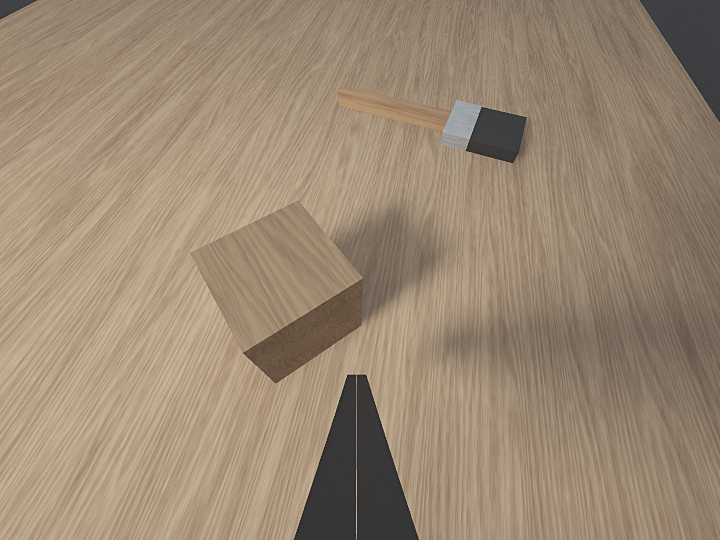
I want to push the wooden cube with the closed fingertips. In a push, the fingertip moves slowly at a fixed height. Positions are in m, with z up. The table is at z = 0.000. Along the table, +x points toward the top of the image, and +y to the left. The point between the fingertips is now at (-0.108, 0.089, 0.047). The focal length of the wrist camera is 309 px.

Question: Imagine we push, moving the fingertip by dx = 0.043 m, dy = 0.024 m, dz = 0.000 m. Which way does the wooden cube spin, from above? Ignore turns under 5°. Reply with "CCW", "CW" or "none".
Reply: CCW

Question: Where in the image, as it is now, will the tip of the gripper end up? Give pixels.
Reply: (311, 301)

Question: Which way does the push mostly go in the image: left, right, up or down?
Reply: up

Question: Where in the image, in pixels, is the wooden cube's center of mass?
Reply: (286, 294)

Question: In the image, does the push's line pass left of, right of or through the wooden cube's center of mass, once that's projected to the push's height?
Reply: Right of it

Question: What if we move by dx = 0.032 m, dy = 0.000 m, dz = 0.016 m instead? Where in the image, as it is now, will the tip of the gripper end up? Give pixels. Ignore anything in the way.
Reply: (357, 309)

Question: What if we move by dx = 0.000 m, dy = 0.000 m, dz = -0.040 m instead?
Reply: (356, 403)

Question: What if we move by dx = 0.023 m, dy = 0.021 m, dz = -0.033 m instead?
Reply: (320, 358)

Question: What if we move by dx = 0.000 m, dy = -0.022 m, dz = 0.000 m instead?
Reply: (405, 389)

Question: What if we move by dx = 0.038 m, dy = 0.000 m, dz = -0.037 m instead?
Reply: (357, 336)

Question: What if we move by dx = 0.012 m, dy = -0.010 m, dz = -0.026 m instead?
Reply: (375, 375)

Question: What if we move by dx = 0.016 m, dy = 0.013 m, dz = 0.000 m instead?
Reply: (329, 354)

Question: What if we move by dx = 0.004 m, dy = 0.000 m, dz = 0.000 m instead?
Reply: (356, 380)
